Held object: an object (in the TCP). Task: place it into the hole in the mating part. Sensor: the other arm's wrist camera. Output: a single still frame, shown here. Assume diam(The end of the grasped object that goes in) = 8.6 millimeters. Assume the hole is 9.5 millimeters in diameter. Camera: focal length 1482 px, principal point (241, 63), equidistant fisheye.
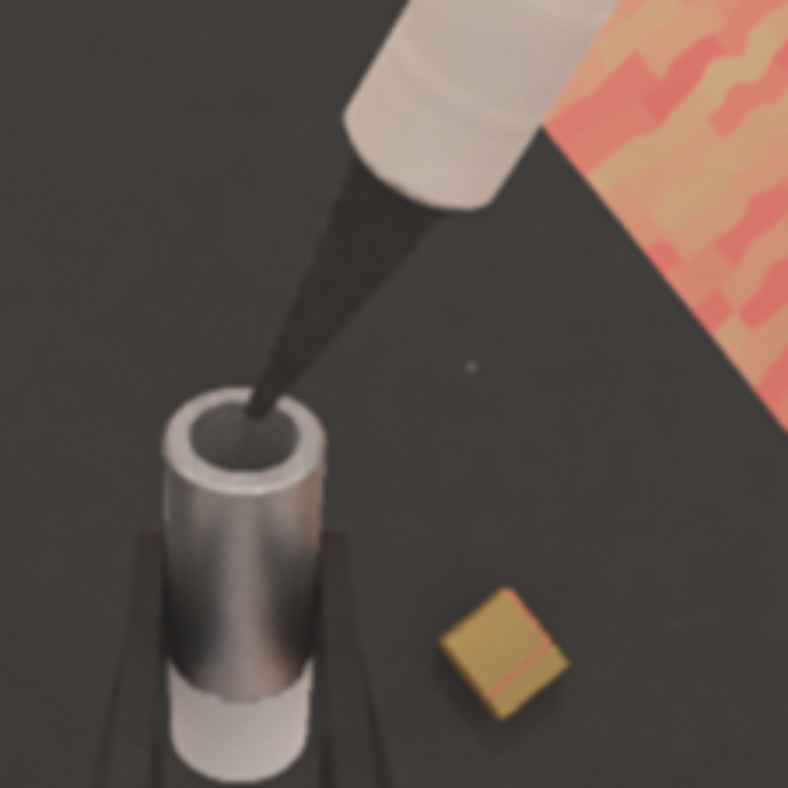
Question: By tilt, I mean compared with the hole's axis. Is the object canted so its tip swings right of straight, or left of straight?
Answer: Left
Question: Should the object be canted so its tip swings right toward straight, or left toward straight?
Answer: Right
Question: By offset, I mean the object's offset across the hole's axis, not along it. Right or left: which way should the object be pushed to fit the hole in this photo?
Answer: It should be pushed to the left.
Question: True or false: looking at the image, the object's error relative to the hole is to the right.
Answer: True
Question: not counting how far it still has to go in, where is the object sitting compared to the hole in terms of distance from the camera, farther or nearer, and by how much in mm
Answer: nearer, 4.4 mm
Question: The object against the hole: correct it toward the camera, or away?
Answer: away
